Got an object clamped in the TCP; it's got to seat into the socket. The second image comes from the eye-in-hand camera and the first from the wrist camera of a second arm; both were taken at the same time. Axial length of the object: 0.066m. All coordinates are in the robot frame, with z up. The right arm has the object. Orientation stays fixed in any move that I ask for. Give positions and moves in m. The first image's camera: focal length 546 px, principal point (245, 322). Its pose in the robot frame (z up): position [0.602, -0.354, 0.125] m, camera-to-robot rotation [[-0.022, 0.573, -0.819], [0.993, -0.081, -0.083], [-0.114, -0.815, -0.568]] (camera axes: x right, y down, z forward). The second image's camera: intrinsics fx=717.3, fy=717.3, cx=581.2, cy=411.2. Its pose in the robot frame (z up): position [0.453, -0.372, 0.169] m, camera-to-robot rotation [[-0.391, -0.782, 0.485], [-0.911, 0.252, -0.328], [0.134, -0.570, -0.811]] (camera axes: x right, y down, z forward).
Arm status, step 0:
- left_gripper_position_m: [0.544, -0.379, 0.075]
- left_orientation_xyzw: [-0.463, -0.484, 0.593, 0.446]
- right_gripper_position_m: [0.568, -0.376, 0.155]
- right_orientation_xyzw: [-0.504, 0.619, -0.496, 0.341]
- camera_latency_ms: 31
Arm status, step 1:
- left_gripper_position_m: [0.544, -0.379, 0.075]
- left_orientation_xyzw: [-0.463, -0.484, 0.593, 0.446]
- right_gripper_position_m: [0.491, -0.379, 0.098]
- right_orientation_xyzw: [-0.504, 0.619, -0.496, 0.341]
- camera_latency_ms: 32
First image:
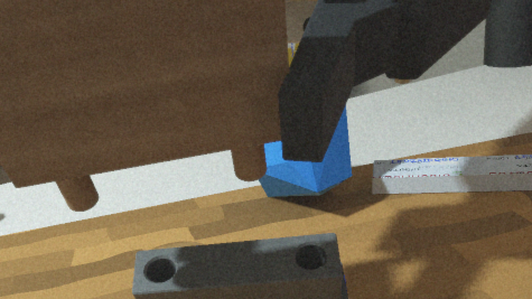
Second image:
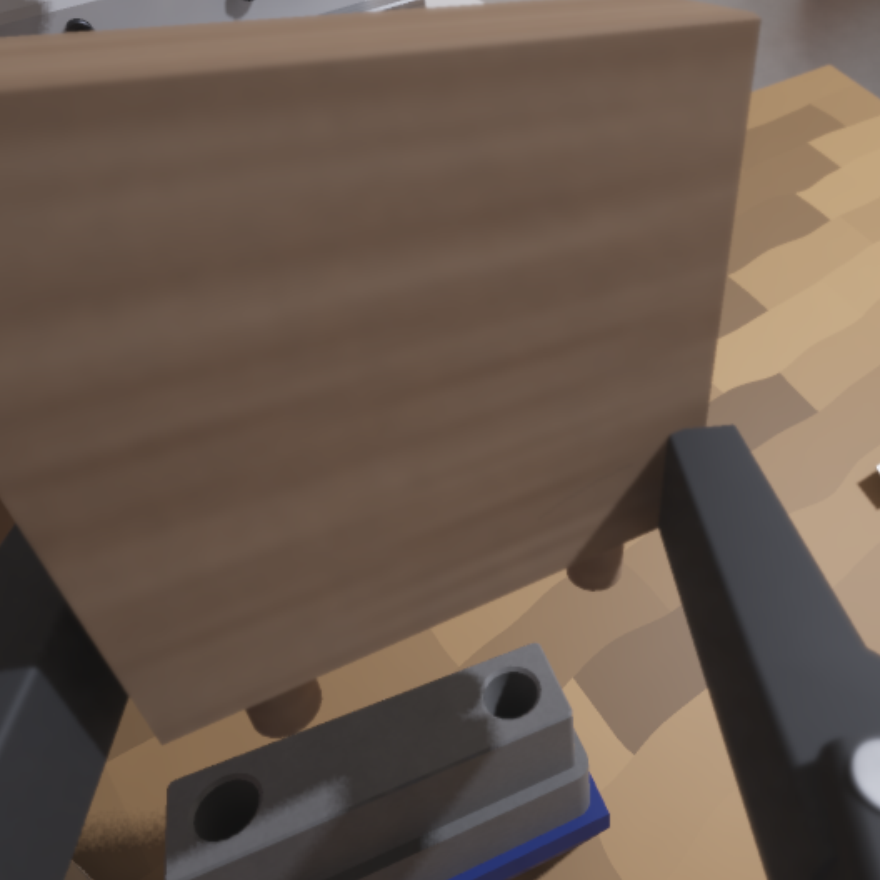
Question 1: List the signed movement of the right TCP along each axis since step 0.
[-0.077, -0.003, -0.057]
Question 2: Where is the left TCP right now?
[0.544, -0.379, 0.075]
